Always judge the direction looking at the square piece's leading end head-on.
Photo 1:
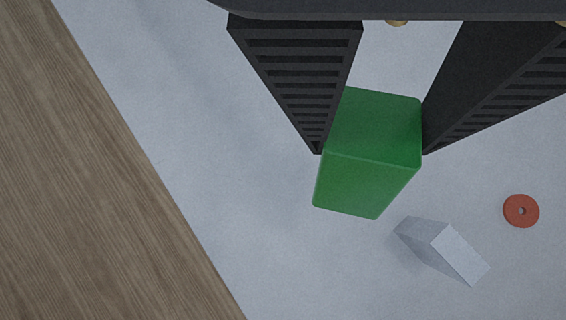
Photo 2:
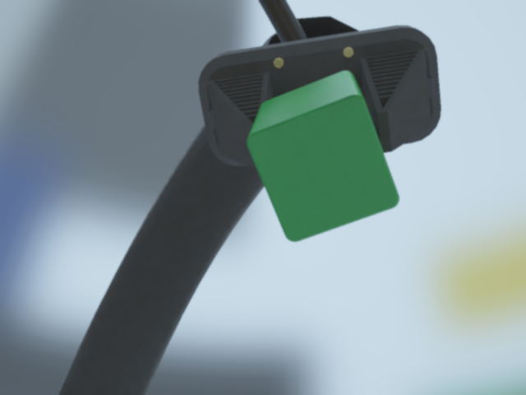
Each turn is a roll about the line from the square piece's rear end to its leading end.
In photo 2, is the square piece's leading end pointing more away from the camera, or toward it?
toward
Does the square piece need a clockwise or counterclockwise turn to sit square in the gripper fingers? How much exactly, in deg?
clockwise, 13.1 degrees
